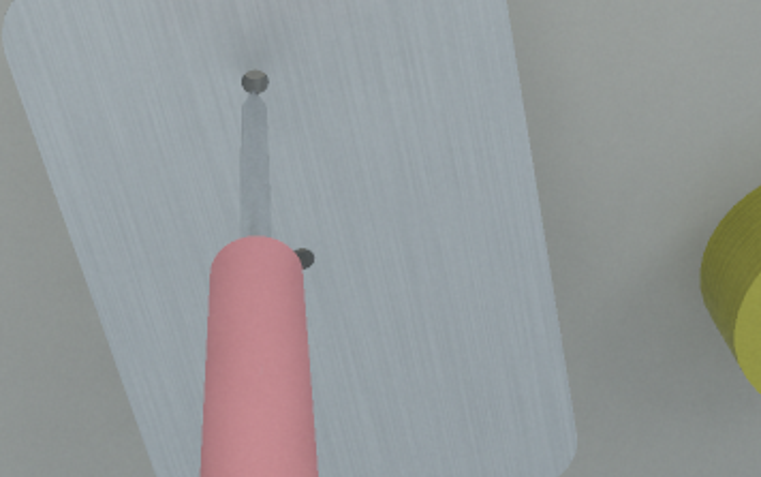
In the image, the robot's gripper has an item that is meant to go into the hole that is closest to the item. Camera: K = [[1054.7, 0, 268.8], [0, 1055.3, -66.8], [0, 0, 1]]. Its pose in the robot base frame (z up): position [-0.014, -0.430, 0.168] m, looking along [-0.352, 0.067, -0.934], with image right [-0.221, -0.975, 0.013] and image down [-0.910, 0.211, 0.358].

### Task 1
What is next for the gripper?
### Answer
It's lined up and straight, so slide it straight in.

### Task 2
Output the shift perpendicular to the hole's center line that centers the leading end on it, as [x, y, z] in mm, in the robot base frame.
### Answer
[-0.1, -0.1, 0.0]

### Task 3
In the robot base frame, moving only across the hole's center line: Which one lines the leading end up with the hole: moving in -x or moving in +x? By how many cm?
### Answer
-x, 0.01 cm

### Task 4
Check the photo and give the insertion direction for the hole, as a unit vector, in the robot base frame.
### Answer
[0.00, 0.00, -1.00]

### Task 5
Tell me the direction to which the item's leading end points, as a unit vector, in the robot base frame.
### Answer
[0.00, 0.01, -1.00]

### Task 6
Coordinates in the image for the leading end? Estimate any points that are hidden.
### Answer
(253, 90)

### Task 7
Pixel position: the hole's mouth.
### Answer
(255, 82)

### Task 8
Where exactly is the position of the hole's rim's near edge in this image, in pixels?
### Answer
(255, 69)

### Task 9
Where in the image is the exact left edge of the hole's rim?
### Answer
(241, 82)

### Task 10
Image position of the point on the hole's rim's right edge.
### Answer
(268, 82)

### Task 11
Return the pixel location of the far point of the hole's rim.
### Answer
(255, 94)

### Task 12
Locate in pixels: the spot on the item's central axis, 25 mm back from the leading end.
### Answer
(255, 188)

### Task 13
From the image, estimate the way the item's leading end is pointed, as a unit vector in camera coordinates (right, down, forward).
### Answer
[-0.02, -0.35, 0.94]

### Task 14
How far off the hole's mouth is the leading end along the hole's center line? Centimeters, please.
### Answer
0.27 cm

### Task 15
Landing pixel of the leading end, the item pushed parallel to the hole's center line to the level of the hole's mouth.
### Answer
(254, 81)
